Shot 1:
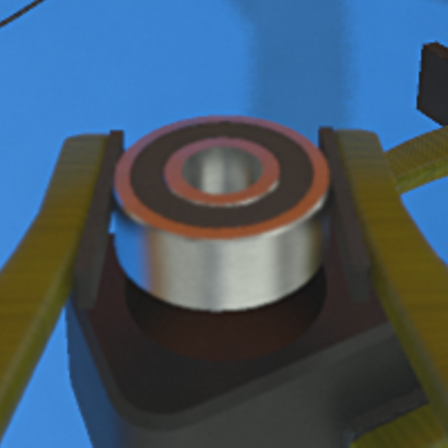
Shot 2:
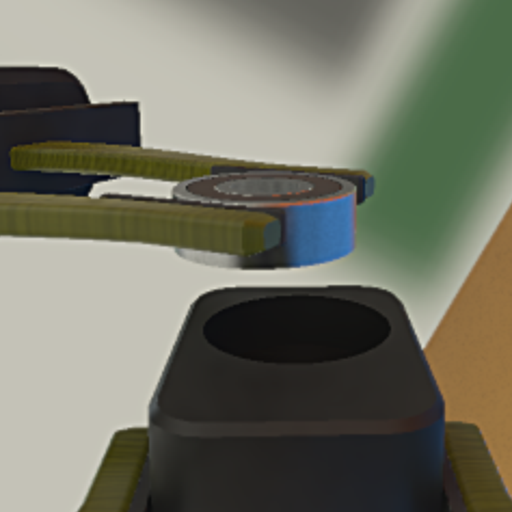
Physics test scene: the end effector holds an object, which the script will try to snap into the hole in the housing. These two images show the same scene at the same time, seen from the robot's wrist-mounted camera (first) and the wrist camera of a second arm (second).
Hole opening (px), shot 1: x=226, y=278
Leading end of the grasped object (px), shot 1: x=222, y=229
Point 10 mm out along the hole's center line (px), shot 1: x=225, y=218
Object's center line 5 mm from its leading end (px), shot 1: x=222, y=196
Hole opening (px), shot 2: x=297, y=325
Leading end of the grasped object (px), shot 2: x=265, y=243
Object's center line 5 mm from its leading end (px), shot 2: x=265, y=212
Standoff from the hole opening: 12 mm
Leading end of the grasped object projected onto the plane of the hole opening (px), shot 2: x=266, y=319
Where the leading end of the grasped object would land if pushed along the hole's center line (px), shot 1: x=223, y=308
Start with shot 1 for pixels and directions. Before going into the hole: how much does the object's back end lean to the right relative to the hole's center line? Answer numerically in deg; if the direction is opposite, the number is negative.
0
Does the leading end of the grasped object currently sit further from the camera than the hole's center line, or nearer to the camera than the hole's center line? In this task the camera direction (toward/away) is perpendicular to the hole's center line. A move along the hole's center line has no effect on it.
Nearer
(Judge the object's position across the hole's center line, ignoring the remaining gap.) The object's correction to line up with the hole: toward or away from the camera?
Away
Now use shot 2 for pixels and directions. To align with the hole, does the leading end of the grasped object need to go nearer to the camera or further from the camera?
Nearer
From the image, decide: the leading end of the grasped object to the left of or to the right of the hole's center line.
Left
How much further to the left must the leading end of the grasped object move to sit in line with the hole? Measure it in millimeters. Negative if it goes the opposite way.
-5
